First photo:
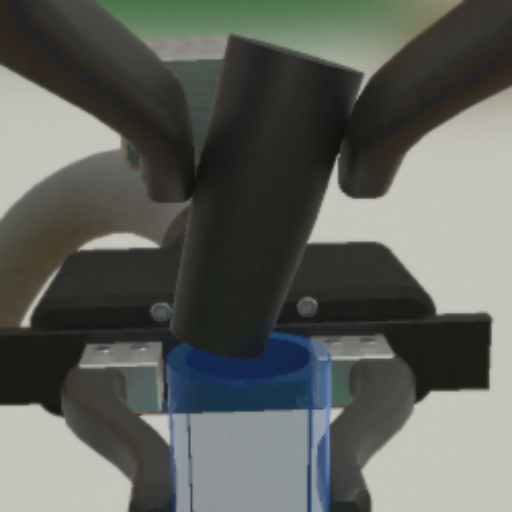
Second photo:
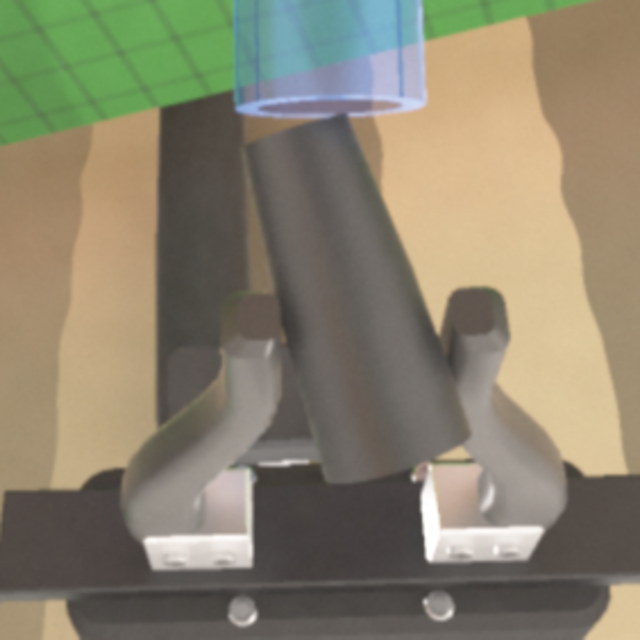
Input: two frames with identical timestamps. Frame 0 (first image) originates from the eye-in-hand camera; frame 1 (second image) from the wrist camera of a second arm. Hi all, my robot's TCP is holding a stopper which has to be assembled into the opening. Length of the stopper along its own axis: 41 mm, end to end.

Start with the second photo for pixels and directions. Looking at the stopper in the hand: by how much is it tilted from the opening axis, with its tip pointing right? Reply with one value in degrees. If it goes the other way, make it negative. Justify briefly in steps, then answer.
Tip at [294, 131]
30 mm back along its center line: [369, 363]
If it were straight, that would be at [300, 375]
The difference has a component of 69.4 px right
At about 8.15 px/mm, that's 69.4 / 8.15 = 8.5 mm
Its tail end leans asin(8.5 / 30) = 16° that way, so its tip points left
Answer: -16
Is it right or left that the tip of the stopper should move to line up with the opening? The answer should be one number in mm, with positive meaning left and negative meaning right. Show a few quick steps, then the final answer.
Tip at [294, 131], opening at [330, 107]
Gap along the axis ≈ 2.9 mm
Pushed straight in, it lands at [293, 108]
Its miss has a component of 36.3 px left
Scale that way ≈ 7.89 px/mm
Offset = 36.3 / 7.89 = 4.6 mm
Answer: -4.6
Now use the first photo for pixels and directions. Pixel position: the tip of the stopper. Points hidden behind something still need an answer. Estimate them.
[216, 339]
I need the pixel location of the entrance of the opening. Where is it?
[248, 356]
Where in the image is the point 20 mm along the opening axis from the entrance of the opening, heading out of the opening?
[246, 221]
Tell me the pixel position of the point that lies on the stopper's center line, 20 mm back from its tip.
[254, 207]
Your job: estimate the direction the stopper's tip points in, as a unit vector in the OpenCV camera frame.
[-0.27, 0.91, 0.31]
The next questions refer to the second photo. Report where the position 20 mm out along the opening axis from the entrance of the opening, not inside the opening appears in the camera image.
[334, 267]
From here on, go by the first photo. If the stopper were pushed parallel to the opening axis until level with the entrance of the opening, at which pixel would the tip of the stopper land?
[217, 358]
